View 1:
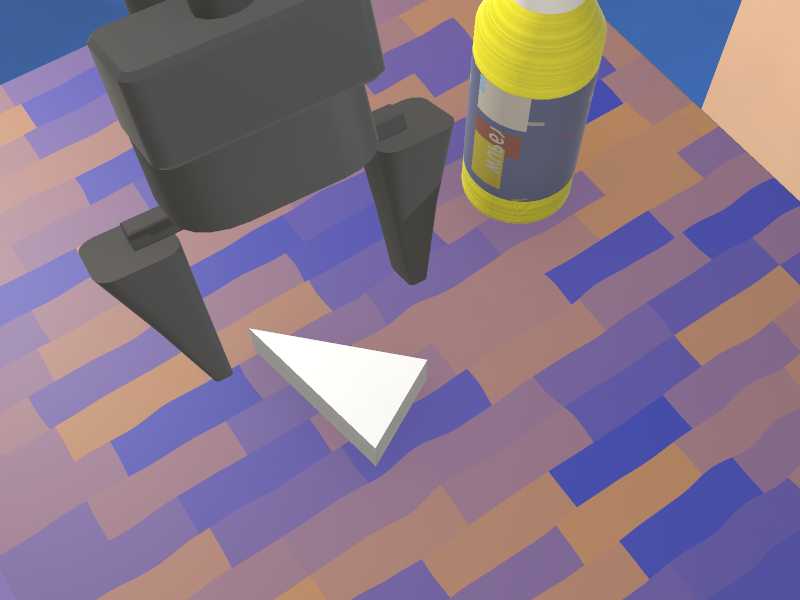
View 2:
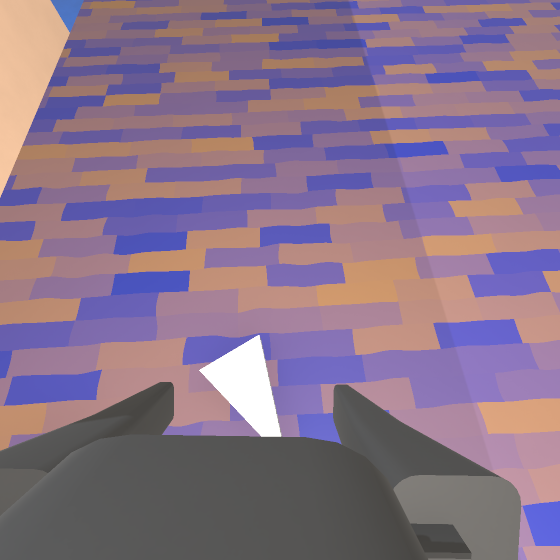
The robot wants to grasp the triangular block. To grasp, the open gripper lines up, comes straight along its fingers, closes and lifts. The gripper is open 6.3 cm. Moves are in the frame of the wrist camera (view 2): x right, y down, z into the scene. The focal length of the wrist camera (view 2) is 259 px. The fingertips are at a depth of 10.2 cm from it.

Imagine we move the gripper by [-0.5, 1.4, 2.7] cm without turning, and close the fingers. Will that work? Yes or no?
No

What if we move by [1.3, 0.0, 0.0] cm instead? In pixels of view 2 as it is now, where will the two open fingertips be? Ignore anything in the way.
[207, 400] and [366, 402]
